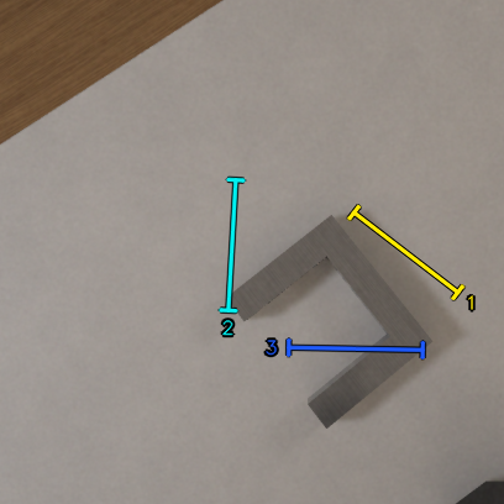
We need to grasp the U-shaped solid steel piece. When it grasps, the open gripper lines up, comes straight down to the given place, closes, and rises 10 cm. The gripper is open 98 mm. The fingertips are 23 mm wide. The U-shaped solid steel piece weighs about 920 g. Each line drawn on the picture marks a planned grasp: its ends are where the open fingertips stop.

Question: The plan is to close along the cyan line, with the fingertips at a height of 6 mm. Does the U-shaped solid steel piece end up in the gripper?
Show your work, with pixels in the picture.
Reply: Open fingertips: (228, 310) and (235, 180)
Way in: a finger hits the U-shaped solid steel piece at (243, 313).
Answer: No
